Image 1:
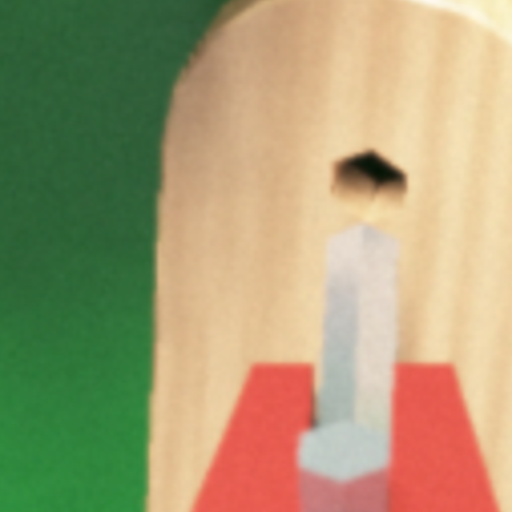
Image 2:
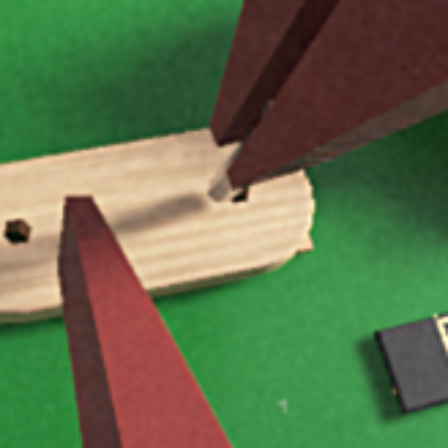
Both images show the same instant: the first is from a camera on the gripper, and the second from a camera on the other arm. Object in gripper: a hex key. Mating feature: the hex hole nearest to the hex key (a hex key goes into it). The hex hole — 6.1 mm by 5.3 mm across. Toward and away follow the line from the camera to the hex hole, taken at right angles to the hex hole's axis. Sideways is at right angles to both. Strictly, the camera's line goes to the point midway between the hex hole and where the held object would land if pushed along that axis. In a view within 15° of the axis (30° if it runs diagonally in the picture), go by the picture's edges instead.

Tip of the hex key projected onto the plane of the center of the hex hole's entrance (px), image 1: (369, 237)
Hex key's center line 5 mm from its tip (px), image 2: (226, 183)
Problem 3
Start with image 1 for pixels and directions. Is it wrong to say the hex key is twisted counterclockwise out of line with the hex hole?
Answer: No
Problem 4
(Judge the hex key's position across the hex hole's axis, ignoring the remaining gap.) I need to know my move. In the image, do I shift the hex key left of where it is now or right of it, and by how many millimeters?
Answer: Left of it, 1 mm
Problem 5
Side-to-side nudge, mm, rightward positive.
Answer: -1 mm
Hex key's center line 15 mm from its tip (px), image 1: (358, 381)
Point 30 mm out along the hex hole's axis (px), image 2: (274, 110)
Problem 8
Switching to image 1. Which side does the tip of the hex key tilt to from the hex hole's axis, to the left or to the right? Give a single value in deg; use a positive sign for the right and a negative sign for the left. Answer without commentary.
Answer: -10
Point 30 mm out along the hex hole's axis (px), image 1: (270, 439)
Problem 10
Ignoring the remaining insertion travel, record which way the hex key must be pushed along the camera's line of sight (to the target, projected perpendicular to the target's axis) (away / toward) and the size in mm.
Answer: Toward, 4 mm
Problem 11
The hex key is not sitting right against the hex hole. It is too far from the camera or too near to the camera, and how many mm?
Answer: Too far from the camera, by 4 mm.
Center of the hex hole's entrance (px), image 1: (369, 186)
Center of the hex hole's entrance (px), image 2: (236, 191)
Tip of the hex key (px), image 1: (363, 253)
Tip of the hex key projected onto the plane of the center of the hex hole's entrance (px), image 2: (217, 196)
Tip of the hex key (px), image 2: (219, 191)
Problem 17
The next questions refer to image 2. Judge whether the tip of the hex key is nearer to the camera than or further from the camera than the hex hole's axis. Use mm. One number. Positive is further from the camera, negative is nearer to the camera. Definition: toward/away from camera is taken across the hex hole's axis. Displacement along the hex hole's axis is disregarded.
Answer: -3
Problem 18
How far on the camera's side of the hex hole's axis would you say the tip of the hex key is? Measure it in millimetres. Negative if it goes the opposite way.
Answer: +3
